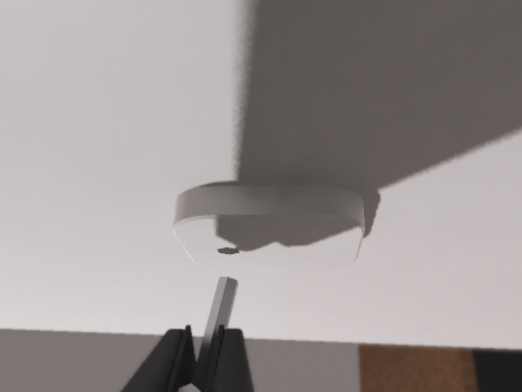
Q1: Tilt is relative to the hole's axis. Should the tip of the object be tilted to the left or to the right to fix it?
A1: The tip should be tilted to the left.
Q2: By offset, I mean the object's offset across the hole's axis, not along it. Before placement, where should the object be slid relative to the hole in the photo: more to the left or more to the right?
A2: It should be slid more to the left.
